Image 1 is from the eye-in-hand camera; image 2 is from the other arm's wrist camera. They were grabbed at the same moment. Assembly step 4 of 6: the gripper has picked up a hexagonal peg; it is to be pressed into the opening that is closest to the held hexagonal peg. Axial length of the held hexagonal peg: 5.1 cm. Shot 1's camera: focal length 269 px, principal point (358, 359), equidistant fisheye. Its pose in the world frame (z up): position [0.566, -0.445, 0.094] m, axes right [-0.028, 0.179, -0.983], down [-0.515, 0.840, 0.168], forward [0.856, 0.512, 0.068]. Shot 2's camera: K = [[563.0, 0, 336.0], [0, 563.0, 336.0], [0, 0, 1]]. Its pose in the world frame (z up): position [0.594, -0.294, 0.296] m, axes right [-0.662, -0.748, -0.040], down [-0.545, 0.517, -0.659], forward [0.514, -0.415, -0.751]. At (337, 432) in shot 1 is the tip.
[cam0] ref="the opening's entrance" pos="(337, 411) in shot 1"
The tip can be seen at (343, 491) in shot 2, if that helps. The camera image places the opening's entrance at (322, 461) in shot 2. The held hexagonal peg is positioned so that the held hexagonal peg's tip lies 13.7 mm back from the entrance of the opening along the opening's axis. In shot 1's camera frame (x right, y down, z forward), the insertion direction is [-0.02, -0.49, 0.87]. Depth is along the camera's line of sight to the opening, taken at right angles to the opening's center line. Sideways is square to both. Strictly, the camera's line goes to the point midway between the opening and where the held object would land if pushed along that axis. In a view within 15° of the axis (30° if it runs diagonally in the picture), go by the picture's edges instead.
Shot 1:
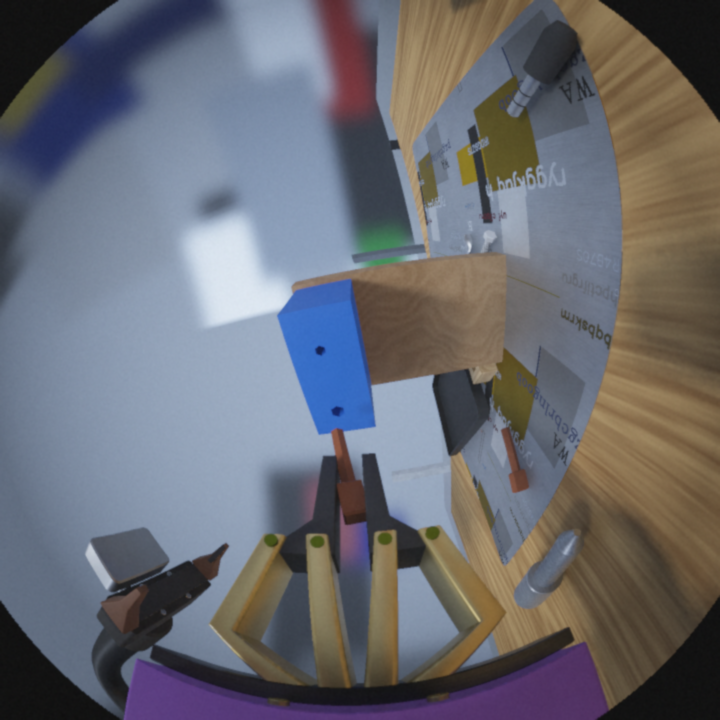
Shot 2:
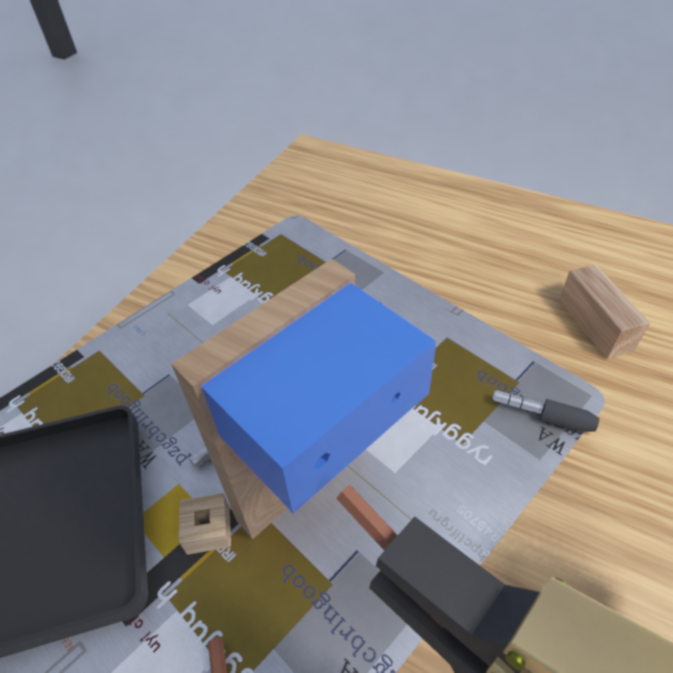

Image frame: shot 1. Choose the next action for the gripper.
Tilt the hexagonal peg's tail end 10° left and 3° to the far side, pivoting on its tip. Twist it 8° counterclockwise, as seen from its tail end. Move the hexagonal peg 2.9 mm to the near side. Then push it straight in.
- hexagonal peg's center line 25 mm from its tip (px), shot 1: (345, 469)
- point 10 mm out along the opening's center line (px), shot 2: (342, 479)
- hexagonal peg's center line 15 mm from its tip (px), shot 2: (375, 525)
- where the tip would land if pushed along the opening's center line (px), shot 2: (316, 465)
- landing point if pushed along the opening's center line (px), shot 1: (338, 415)
